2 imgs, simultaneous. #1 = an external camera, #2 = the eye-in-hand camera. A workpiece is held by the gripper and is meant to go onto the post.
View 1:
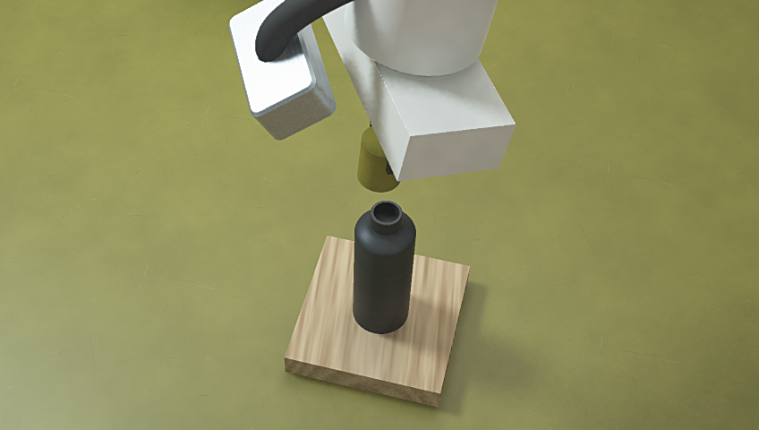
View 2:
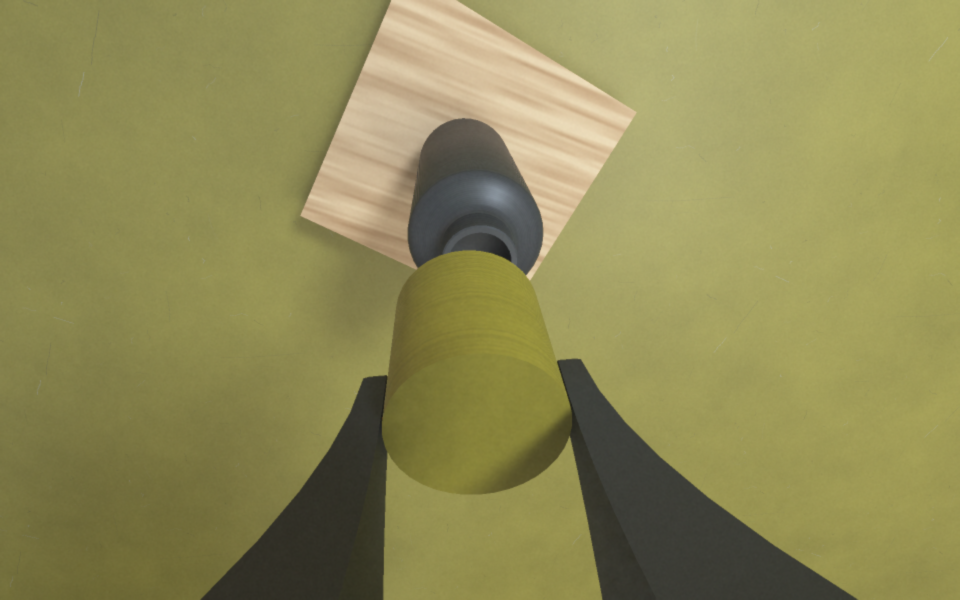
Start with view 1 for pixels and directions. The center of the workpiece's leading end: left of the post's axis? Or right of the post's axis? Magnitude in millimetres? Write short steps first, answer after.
Leading end at (379, 176), post at (386, 212)
Gap along the axis ≈ 37.2 mm
Pushed straight on, it lands at (376, 220)
Its miss has a component of 9.2 px left
Scale that way ≈ 1.81 px/mm
Offset = 9.2 / 1.81 = 5.1 mm
So: left, 5.1 mm
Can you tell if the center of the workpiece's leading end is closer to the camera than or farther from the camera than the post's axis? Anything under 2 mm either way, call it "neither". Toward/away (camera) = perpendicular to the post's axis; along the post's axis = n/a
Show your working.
View 1: leading end at (379, 176), post at (386, 212)
View 2: leading end at (467, 313), post at (480, 262)
Let g be the gap along the axis, d the offset away from view 1's camera, and s the offset to the right in view 1
s ≈ -5.1 mm
In view 1 it looks 18.6 mm out along the axis: 0.63 g + 0.78 d + 0.01 s = 18.6
In view 2 it looks -3.3 mm across the axis (right is positive): 0.9 d - 0.44 s = -3.3
Solving: g = 37.2 mm, d = -6.2 mm
So: closer
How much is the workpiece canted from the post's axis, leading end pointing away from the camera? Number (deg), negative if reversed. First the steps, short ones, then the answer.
If it were straight, the workpiece would be seen about 41° from end-on
It's seen about 43° from end-on
Its tail end leans 43 - 41 = 2° farther from the camera, so its leading end points closer to the camera
So: -2
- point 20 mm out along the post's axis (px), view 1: (387, 189)
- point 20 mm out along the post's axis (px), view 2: (486, 302)
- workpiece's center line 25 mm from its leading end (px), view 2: (477, 420)
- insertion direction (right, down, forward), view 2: [-0.06, -0.45, 0.89]
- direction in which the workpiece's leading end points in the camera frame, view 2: [-0.07, -0.51, 0.86]
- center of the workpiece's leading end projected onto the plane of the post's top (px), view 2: (460, 235)
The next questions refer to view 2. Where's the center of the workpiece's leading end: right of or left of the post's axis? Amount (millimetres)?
left, 3.6 mm
